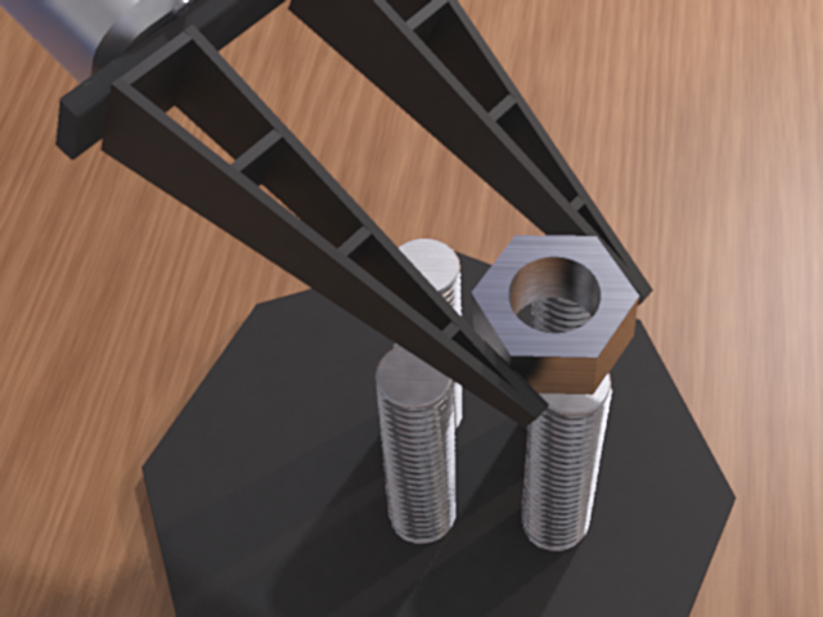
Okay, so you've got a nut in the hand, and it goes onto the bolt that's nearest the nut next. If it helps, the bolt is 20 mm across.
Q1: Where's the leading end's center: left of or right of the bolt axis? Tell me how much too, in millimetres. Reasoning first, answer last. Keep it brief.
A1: Leading end at (553, 334), bolt at (572, 381)
Gap along the axis ≈ 22.5 mm
Pushed straight on, it lands at (548, 386)
Its miss has a component of 23.0 px left
Scale that way ≈ 4.07 px/mm
Offset = 23.0 / 4.07 = 5.7 mm
Answer: Left, 5.7 mm
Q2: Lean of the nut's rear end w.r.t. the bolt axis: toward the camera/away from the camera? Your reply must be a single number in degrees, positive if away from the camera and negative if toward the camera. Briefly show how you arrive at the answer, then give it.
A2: Leading end at (553, 334)
10 mm back along its center line: (554, 311)
If it were straight, that would be at (555, 309)
The difference has a component of 2.1 px toward the camera
At about 3.56 px/mm, that's 2.1 / 3.56 = 0.6 mm
Its rear end leans asin(0.6 / 10) = 3° that way, so its leading end points away from the camera
Answer: -3
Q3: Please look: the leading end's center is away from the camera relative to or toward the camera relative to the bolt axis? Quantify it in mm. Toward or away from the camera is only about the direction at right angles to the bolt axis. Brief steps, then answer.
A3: Leading end at (553, 334), bolt at (572, 381)
Gap along the axis ≈ 22.5 mm
Pushed straight on, it lands at (548, 386)
Its miss has a component of 8.0 px toward the camera
Scale that way ≈ 3.39 px/mm
Offset = 8.0 / 3.39 = 2.4 mm
Answer: Toward, 2.4 mm
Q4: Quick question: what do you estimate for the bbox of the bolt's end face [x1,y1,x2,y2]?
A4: [535, 351, 608, 412]
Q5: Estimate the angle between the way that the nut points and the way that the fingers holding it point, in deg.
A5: 66°
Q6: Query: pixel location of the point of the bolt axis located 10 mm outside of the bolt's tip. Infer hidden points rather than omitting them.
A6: (574, 358)
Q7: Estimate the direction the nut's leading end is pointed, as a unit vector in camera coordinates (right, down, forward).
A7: [0.07, 0.54, 0.84]
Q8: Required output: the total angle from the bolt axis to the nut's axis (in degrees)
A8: 4°
